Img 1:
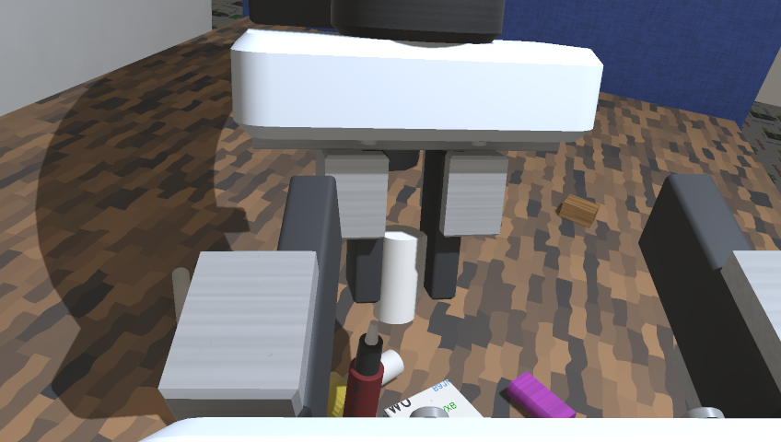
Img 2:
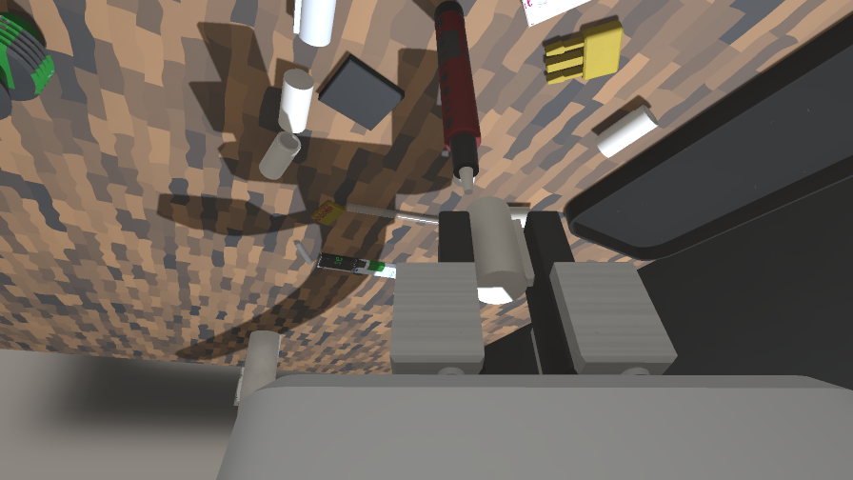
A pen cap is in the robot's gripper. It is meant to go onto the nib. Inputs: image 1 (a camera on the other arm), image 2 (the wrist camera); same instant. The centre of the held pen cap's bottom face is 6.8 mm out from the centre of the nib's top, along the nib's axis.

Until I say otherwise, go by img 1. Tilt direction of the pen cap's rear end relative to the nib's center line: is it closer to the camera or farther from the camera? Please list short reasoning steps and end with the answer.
Leading end at (393, 314)
30 mm back along its center line: (399, 238)
If it were straight, that would be at (406, 247)
The difference has a component of 10.5 px farther from the camera
At about 1.61 px/mm, that's 10.5 / 1.61 = 6.5 mm
Its rear end leans asin(6.5 / 30) = 13° that way, so its leading end points closer to the camera
So: farther
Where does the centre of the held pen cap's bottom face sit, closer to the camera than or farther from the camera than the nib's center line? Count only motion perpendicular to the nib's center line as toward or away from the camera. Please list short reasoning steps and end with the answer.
Img 1: leading end at (393, 314), nib at (374, 322)
Img 2: leading end at (486, 213), nib at (468, 192)
Let g be the gap along the axis, d the offset away from img 1's camera, and s the offset to the right in img 1
s ≈ 6.7 mm
In img 1 it looks 4.0 mm out along the axis: 0.75 g + 0.67 d - 0.01 s = 4.0
In img 2 it looks 7.9 mm out along the axis: 0.79 g - 0.55 d + 0.26 s = 7.9
Solving: g = 6.8 mm, d = -1.5 mm
So: closer
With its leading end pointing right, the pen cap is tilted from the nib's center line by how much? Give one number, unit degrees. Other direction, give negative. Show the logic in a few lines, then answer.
Leading end at (393, 314)
30 mm back along its center line: (399, 238)
If it were straight, that would be at (406, 247)
The difference has a component of 7.8 px left
At about 2.9 px/mm, that's 7.8 / 2.9 = 2.7 mm
Its rear end leans asin(2.7 / 30) = 5° that way, so its leading end points right
So: 5
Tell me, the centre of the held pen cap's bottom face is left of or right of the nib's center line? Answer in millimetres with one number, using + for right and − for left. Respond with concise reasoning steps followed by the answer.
Leading end at (393, 314), nib at (374, 322)
Gap along the axis ≈ 6.8 mm
Pushed straight on, it lands at (391, 328)
Its miss has a component of 17.9 px right
Scale that way ≈ 2.67 px/mm
Offset = 17.9 / 2.67 = 6.7 mm
So: 6.7
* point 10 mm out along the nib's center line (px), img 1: (377, 302)
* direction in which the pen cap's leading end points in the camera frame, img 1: [-0.06, 0.94, 0.33]
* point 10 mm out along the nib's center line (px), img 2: (471, 216)
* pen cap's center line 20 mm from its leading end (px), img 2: (494, 256)
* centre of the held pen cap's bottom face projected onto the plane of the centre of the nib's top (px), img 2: (484, 197)
